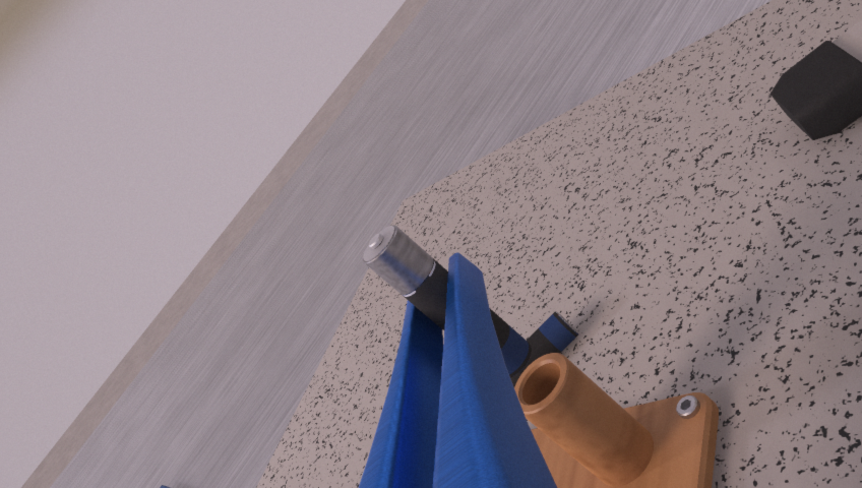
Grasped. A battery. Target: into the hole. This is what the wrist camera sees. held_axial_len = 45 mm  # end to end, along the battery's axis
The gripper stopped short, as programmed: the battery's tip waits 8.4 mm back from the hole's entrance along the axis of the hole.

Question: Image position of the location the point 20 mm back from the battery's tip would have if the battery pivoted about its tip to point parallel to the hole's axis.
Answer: (456, 309)
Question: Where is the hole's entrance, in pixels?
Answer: (539, 381)
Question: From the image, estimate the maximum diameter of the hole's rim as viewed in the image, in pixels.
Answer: 49
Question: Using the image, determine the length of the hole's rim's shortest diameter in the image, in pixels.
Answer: 27
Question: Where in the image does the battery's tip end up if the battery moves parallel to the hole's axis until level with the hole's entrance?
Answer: (538, 381)
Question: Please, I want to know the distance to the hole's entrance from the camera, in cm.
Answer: 19.5 cm
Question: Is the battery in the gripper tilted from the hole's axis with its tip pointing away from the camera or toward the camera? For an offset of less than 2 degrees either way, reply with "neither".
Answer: neither
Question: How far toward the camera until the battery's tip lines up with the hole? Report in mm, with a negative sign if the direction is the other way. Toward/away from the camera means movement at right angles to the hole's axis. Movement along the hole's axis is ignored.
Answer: 0.4
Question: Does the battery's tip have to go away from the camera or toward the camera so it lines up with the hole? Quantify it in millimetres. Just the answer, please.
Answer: 0.4 mm toward
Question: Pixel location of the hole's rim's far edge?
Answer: (529, 373)
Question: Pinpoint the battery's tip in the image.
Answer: (515, 360)
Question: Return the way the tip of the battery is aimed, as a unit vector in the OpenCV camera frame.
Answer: [0.70, 0.62, 0.36]
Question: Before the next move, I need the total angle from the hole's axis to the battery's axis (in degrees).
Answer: 0
